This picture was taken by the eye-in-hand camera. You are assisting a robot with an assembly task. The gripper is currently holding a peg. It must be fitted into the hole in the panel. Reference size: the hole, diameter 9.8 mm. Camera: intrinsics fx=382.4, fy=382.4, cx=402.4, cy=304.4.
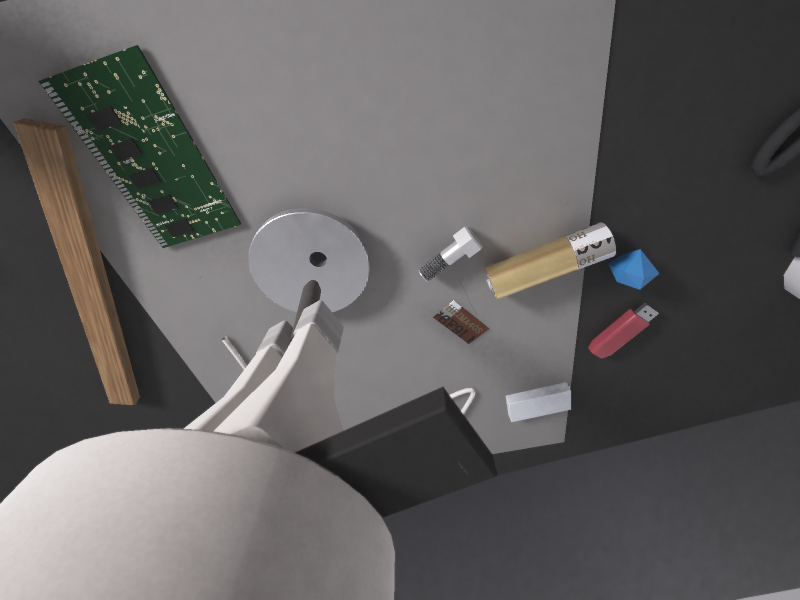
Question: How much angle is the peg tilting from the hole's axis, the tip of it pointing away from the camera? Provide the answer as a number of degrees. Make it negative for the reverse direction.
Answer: 0
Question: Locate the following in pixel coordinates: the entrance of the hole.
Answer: (318, 259)
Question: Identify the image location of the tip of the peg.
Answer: (313, 284)
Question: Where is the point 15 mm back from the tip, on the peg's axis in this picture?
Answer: (309, 301)
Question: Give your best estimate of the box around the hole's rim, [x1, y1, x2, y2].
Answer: [309, 251, 327, 267]
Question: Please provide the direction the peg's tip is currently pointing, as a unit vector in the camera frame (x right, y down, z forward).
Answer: [-0.07, -0.59, 0.80]
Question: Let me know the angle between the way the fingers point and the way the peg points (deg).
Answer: 8°
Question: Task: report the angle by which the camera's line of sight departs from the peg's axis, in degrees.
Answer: 34°
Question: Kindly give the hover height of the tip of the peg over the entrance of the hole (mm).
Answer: 25.3 mm
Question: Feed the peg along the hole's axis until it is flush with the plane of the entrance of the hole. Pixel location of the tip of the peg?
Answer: (318, 259)
